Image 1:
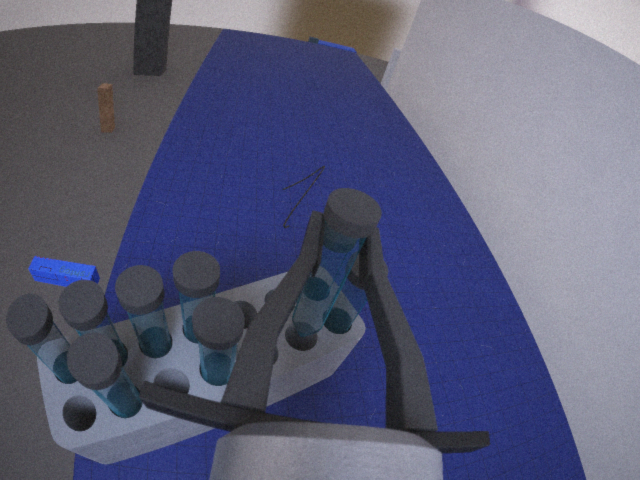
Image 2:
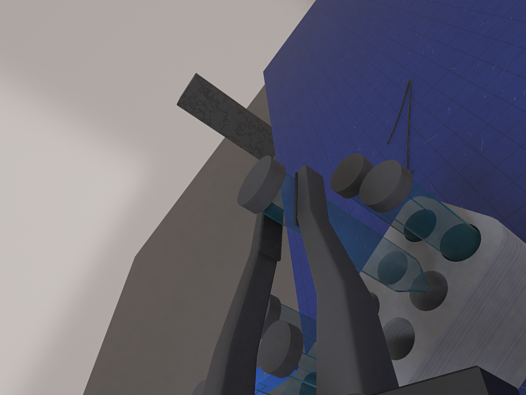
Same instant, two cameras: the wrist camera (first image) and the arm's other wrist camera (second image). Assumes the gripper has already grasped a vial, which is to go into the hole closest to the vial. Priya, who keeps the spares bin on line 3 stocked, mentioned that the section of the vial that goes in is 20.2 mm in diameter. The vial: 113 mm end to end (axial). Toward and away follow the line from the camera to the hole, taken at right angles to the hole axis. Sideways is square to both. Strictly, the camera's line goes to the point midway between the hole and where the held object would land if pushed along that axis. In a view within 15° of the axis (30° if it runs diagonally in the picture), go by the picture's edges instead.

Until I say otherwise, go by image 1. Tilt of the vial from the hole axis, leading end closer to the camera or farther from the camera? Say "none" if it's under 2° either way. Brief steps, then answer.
Leading end at (302, 333)
50 mm back along its center line: (320, 291)
If it were straight, that would be at (321, 292)
The difference has a component of 0.5 px farther from the camera
At about 1.41 px/mm, that's 0.5 / 1.41 = 0.4 mm
Its tail end leans asin(0.4 / 50) = 0° that way
Final answer: none

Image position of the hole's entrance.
(301, 336)

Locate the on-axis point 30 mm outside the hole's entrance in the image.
(312, 313)

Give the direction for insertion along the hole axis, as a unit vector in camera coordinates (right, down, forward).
[-0.25, 0.69, 0.67]

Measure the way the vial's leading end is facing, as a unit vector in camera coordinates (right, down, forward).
[-0.24, 0.71, 0.67]

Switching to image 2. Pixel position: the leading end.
(426, 287)

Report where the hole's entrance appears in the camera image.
(427, 290)

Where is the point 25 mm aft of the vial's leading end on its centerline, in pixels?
(394, 267)

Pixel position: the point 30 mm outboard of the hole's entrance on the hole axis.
(390, 266)

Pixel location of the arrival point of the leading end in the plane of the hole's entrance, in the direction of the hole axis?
(427, 288)

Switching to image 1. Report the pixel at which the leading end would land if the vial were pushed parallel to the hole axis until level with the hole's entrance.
(301, 334)
